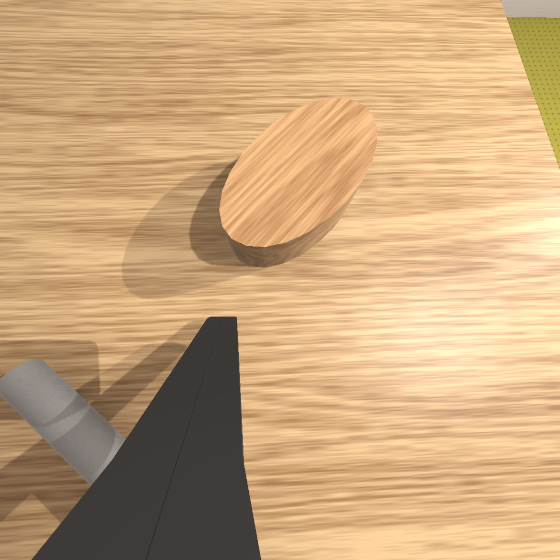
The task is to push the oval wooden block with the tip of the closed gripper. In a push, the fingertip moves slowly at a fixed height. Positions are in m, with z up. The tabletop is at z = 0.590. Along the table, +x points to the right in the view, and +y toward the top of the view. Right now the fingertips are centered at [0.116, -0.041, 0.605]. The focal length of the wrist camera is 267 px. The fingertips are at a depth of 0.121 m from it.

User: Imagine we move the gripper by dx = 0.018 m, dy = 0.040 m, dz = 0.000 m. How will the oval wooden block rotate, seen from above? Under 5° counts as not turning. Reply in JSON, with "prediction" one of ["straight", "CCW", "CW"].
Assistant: {"prediction": "straight"}

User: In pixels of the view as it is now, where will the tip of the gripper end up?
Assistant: [264, 239]

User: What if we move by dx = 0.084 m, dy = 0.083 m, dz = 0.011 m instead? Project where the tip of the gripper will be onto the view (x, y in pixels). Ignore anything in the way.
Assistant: [397, 151]
